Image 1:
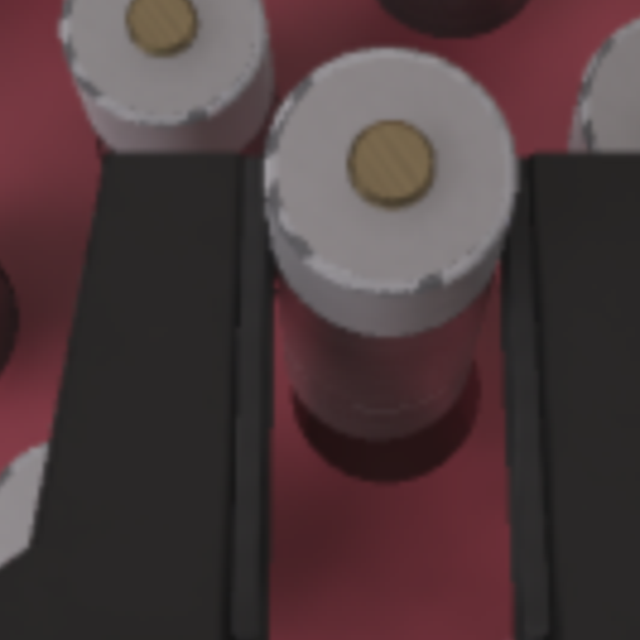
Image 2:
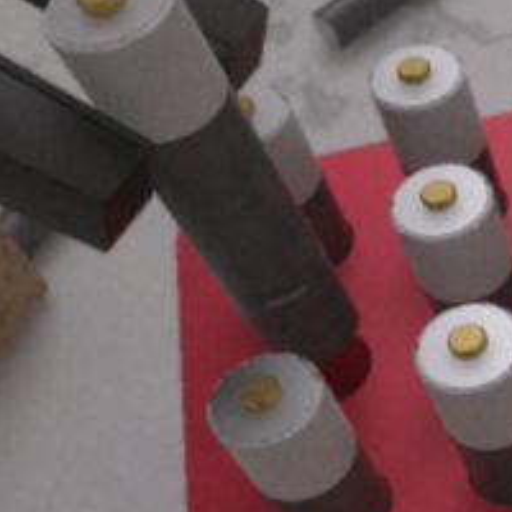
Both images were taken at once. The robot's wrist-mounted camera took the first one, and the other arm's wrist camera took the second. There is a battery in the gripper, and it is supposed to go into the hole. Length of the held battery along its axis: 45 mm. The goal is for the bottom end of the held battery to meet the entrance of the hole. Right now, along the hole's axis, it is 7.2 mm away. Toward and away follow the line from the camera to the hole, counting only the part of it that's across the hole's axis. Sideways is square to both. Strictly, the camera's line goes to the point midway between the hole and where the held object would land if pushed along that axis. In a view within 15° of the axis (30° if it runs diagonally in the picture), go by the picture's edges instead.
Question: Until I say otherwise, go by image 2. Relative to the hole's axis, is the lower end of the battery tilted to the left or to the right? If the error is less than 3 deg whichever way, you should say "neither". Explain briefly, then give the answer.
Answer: Lower end at (312, 329)
30 mm back along its center line: (187, 131)
If it were straight, that would be at (194, 128)
The difference has a component of 8.3 px to the left
At about 11.82 px/mm, that's 8.3 / 11.82 = 0.7 mm
Its top leans asin(0.7 / 30) = 1° that way, so its lower end points to the right
Answer: neither
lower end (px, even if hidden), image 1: (378, 348)
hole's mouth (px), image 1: (386, 390)
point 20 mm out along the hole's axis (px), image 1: (385, 324)
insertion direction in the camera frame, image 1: [-0.10, 0.13, 0.99]
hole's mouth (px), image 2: (324, 367)
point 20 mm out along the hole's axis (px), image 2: (256, 254)
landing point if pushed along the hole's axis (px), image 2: (334, 367)
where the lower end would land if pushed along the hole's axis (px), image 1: (378, 370)
